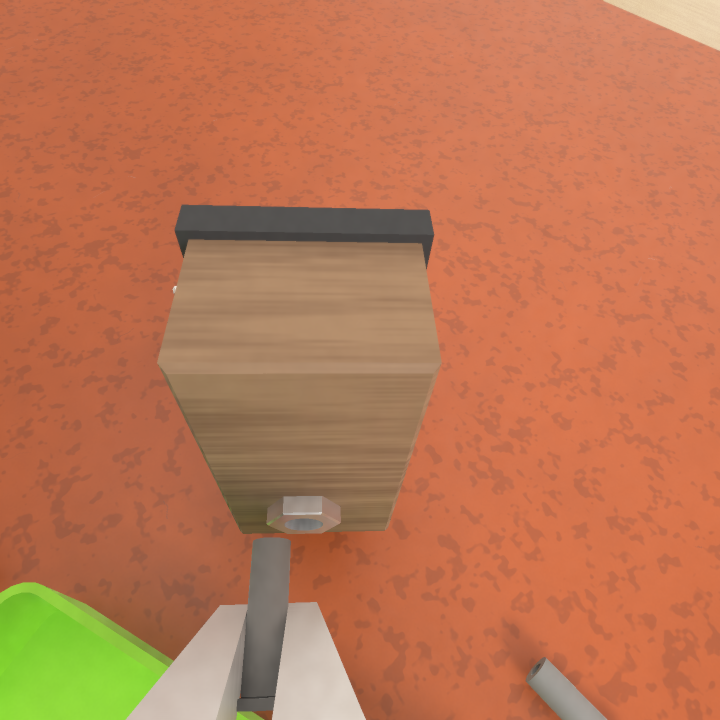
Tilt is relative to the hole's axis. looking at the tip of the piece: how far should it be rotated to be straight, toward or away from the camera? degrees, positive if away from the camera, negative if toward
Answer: +3°

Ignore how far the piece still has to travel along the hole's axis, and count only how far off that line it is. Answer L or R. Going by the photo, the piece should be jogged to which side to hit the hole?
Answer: R

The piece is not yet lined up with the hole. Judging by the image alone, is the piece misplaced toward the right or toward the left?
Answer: Toward the left
